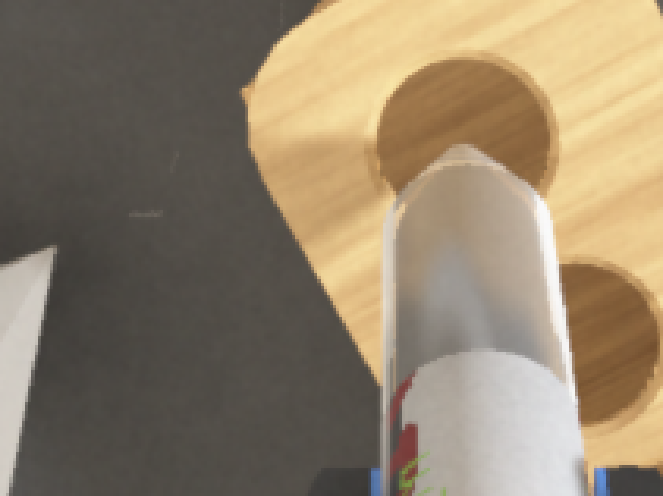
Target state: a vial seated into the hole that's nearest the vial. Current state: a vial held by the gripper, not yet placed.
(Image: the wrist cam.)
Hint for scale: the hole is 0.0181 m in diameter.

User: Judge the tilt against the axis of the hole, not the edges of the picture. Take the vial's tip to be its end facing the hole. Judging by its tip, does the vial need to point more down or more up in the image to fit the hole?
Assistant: down
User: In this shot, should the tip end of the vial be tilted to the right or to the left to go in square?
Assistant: It should be tilted to the right.
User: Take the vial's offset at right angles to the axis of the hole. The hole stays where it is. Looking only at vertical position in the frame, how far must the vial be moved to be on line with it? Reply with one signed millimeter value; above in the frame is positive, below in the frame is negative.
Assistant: +1 mm
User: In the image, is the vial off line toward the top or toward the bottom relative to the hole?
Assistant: Toward the bottom
